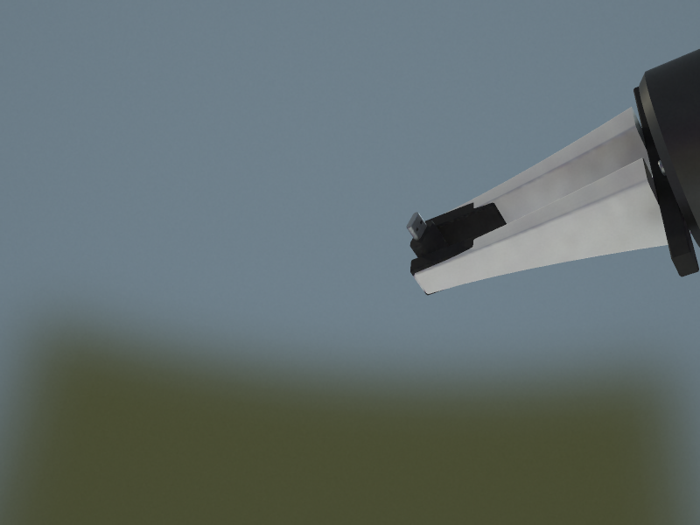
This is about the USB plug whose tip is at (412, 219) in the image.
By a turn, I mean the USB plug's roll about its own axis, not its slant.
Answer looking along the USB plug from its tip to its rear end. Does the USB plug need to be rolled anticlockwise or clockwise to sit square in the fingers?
Anticlockwise
